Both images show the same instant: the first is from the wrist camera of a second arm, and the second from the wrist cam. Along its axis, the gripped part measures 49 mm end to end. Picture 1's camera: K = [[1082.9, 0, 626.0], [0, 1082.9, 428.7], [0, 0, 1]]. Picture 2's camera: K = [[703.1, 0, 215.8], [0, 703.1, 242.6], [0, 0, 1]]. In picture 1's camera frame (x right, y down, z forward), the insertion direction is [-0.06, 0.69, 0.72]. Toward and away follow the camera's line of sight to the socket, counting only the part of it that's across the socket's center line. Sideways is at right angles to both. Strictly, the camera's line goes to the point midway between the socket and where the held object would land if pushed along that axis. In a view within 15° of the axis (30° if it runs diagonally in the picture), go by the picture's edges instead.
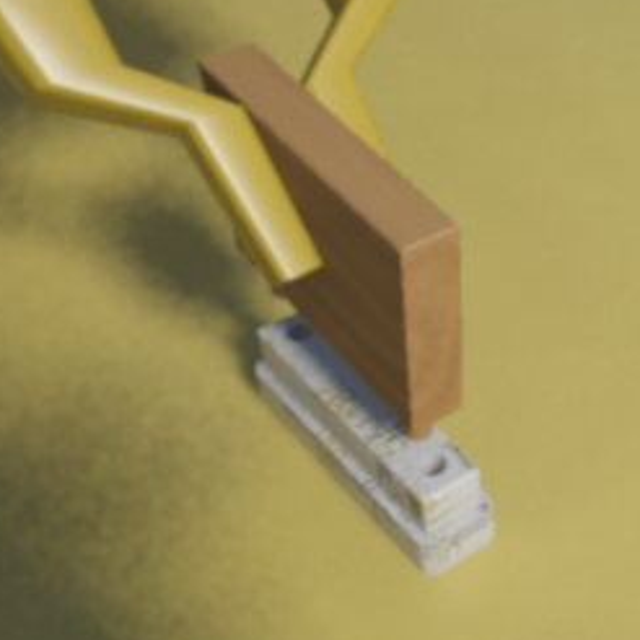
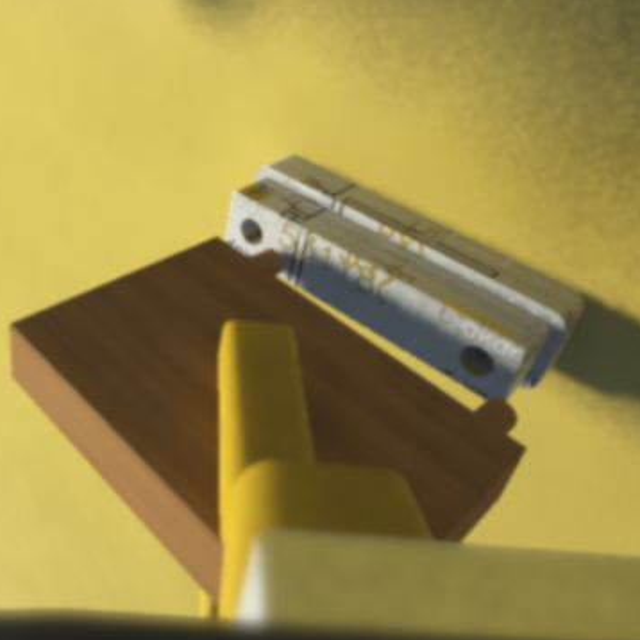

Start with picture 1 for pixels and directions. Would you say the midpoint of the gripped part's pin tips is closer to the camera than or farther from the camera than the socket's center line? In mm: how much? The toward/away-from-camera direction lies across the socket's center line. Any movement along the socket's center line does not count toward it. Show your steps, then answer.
Picture 1: leading end at [348, 359], socket at [361, 395]
Picture 2: leading end at [376, 327], socket at [353, 290]
Let g be the gap along the axis, d the offset away from picture 1's camera, and s the offset to the right in picture 1
s ≈ -1.3 mm
In picture 1 it looks 7.1 mm out along the axis: 0.72 g + 0.69 d = 7.1
In picture 2 it looks 6.9 mm across the axis (down is positive): 1.0 d + 0.06 s = 6.9
Solving: g = 3.2 mm, d = 7.0 mm
Final answer: 7.0 mm farther
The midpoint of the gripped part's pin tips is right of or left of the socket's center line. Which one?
Left
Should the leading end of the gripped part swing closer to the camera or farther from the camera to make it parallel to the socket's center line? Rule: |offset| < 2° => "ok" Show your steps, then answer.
If it were straight, the gripped part would be seen about 48° from end-on
It's seen about 44° from end-on
Its back end leans 48 - 44 = 4° closer to the camera, so its leading end points farther from the camera
Final answer: Closer
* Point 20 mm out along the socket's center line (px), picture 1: [347, 312]
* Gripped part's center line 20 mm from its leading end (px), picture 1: [338, 279]
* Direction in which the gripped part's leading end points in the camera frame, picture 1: [-0.11, 0.64, 0.76]
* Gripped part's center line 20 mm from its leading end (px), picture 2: [295, 381]
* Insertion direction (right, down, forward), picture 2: [0.66, -0.35, 0.66]
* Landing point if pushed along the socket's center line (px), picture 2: [385, 319]
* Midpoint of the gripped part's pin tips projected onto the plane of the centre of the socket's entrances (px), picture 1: [350, 370]
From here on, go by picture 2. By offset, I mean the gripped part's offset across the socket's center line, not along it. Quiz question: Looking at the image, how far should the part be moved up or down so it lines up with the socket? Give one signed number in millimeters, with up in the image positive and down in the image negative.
+7.0 mm
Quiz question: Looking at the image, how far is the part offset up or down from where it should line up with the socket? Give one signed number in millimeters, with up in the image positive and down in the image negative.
-7.0 mm
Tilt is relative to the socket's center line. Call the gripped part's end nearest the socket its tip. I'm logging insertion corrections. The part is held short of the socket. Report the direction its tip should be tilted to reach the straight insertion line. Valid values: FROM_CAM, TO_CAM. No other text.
FROM_CAM
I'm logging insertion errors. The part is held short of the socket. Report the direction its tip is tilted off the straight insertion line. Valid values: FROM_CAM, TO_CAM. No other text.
TO_CAM
